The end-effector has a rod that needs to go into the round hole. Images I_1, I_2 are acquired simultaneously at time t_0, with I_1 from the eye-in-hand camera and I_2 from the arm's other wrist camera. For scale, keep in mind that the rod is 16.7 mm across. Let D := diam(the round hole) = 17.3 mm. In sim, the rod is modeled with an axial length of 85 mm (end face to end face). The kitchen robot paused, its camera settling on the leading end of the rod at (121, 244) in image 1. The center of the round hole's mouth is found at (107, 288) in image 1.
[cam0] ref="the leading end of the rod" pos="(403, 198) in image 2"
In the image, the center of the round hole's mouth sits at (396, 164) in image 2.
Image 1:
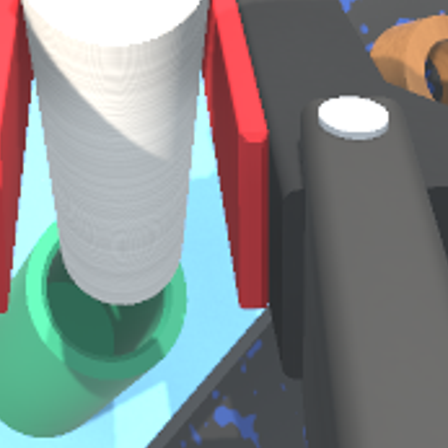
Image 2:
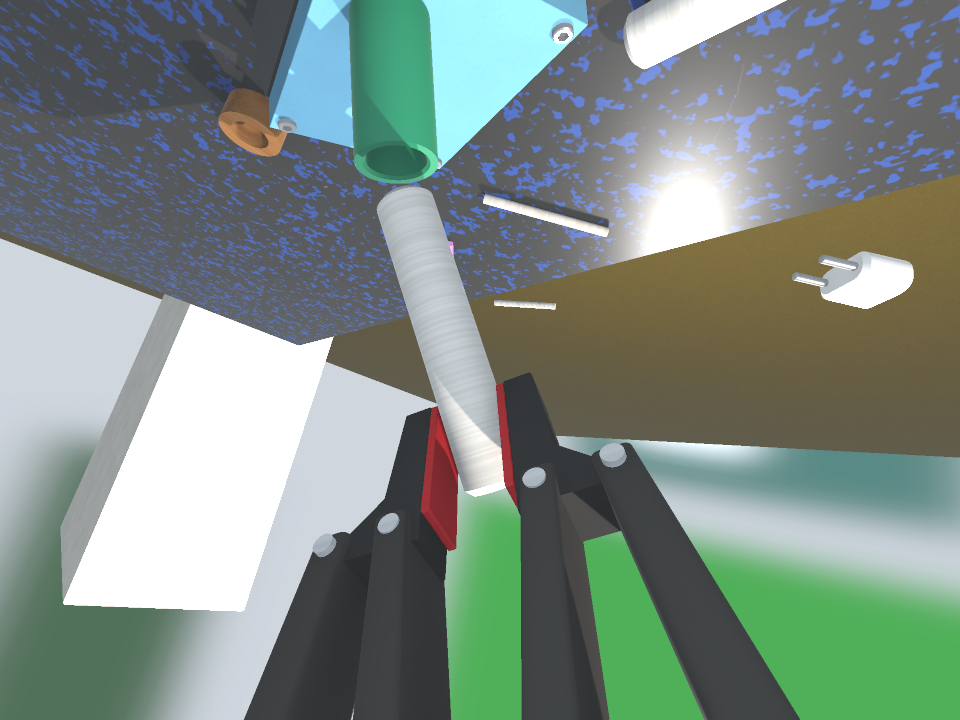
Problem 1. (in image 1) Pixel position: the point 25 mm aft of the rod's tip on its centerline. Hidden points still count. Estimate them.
(120, 183)

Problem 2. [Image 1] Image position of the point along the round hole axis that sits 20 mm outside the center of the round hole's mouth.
(145, 247)

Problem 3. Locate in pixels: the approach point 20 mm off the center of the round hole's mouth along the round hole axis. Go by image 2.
(400, 232)

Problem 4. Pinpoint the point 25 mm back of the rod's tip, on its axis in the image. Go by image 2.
(428, 277)

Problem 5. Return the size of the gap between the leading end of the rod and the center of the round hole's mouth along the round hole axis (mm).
8.7

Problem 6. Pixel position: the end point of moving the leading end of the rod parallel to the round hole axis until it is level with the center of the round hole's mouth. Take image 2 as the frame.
(401, 169)

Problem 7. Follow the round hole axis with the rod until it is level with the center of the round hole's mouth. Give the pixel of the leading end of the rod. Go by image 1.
(106, 262)

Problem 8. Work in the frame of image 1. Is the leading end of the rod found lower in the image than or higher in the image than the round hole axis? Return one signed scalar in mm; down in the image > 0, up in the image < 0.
-3.6

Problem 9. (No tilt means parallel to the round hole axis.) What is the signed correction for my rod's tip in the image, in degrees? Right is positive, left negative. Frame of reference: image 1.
-14.9°

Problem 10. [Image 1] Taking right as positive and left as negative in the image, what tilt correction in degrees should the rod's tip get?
-14.9°
